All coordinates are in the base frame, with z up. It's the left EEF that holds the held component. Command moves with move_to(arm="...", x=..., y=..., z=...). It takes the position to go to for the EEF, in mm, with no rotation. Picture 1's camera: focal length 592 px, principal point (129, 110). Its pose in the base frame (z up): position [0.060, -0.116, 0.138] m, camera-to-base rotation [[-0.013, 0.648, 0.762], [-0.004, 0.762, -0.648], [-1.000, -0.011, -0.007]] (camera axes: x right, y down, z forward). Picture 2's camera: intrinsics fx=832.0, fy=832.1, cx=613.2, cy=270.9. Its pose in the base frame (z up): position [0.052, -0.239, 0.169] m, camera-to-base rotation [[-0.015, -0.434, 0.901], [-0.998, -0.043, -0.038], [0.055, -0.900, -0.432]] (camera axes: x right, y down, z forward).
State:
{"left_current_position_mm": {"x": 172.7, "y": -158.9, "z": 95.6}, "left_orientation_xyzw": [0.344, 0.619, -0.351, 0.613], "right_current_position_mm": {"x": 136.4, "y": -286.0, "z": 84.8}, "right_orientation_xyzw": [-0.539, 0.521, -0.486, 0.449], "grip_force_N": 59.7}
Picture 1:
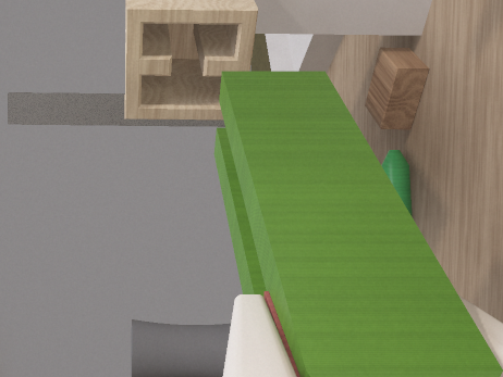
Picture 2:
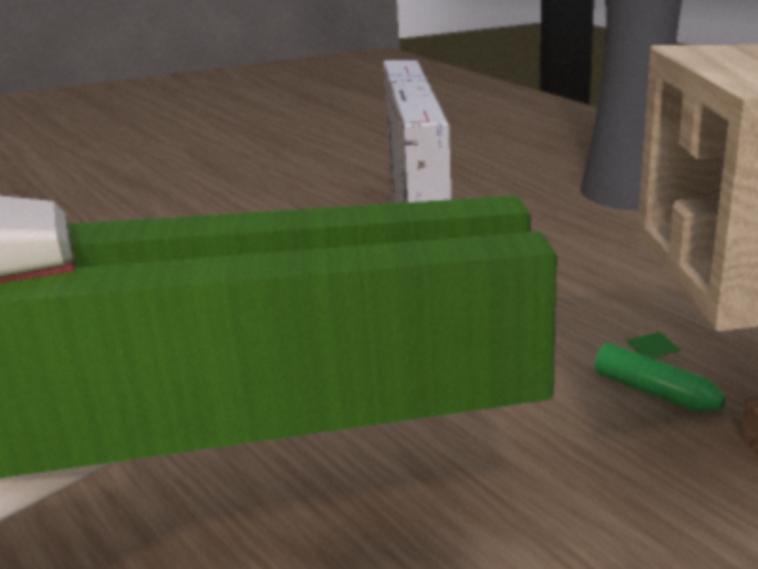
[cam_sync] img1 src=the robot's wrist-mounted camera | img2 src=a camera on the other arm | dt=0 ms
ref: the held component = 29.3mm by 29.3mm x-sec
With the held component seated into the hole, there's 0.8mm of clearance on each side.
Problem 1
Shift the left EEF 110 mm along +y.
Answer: move_to(arm="left", x=172.7, y=-48.9, z=95.6)
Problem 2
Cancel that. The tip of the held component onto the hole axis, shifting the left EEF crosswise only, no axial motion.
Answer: move_to(arm="left", x=172.3, y=-159.0, z=116.8)
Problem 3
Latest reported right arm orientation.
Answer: [-0.539, 0.521, -0.486, 0.449]
